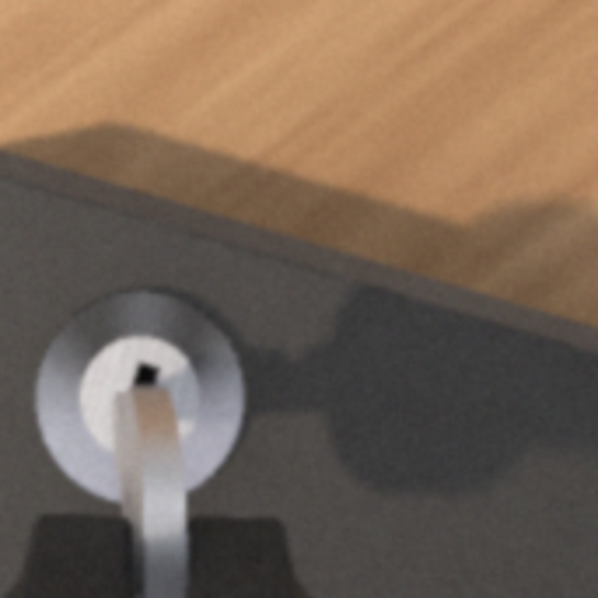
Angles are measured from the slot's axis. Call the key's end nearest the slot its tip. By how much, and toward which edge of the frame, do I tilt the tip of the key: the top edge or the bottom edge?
4.5° toward the bottom edge
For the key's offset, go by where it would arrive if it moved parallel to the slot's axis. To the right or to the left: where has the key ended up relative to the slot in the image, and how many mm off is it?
To the left, 2 mm
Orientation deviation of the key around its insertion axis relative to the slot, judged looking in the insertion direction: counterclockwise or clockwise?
counterclockwise
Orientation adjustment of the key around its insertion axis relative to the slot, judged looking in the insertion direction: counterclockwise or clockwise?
clockwise
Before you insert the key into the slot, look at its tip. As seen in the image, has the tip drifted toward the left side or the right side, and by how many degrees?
The left side, 4.3 degrees
